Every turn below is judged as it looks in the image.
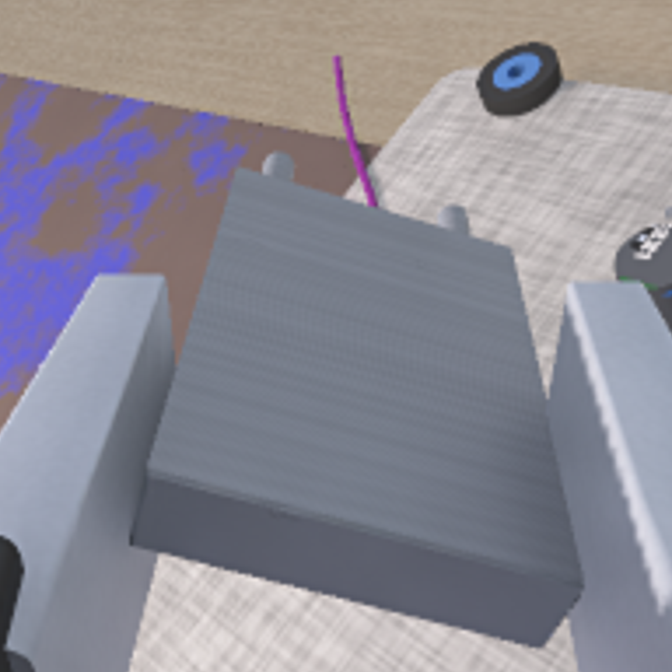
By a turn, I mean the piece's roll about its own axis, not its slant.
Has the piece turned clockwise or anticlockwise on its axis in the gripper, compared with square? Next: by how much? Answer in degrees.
17.0 degrees clockwise
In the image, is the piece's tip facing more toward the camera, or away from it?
Away
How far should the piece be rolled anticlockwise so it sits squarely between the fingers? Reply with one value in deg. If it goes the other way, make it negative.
17.0
